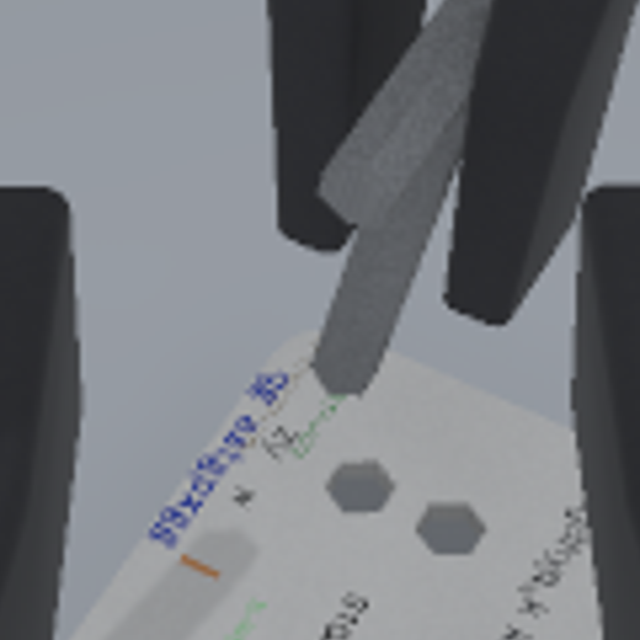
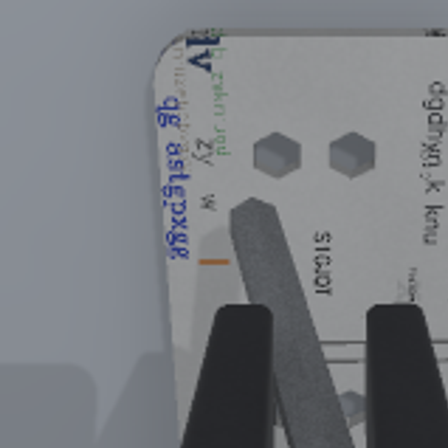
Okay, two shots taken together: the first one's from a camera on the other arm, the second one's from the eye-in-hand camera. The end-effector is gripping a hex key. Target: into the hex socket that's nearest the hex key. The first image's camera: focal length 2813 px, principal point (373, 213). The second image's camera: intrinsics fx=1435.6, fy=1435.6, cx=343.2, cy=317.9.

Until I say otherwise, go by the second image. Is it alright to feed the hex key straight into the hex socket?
No. Tilt the hex key's tail end 11° left and 3° toward the camera, pivoting on its tip. Move the hex key 2.5 mm right. Then push it straight in.
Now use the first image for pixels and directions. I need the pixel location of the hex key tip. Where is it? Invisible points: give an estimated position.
(343, 370)
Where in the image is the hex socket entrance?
(360, 486)
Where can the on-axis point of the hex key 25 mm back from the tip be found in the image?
(398, 221)
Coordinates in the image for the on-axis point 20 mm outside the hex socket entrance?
(370, 352)
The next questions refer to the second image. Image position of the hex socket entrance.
(276, 156)
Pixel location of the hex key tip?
(251, 218)
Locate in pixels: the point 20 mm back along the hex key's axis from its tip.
(282, 319)
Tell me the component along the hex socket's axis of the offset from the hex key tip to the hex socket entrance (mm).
15.8
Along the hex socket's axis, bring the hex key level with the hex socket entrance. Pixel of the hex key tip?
(256, 156)
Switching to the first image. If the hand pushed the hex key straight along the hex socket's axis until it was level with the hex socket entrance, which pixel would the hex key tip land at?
(336, 475)
